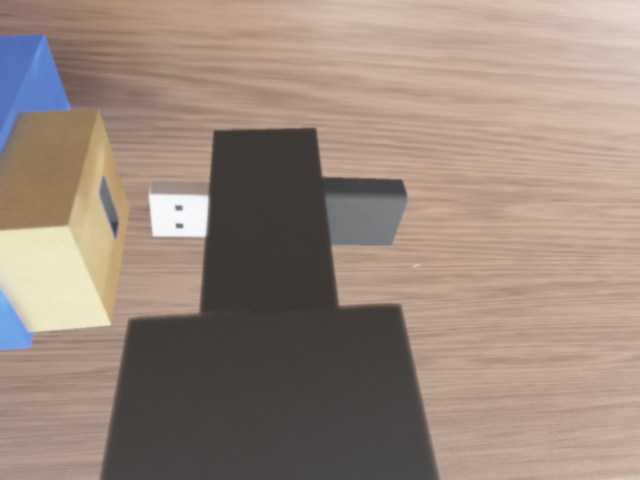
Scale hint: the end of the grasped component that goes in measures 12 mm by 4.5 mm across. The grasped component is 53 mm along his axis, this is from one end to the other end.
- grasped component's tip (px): [151, 209]
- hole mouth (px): [109, 208]
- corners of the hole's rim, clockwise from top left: [103, 178], [118, 221], [115, 237], [99, 194]
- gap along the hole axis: 8.4 mm
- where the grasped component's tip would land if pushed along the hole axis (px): [110, 211]
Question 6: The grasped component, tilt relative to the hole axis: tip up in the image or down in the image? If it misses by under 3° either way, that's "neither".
up
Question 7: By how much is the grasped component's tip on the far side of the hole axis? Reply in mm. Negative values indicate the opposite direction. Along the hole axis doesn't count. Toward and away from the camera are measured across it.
0.3
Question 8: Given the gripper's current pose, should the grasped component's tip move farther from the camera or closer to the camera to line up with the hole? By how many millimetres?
closer, 0.3 mm
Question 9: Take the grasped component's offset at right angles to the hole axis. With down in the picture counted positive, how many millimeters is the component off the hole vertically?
0.7 mm
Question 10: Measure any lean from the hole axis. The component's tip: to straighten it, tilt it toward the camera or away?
Away, by 5.4°.
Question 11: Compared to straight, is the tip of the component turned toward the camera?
Yes
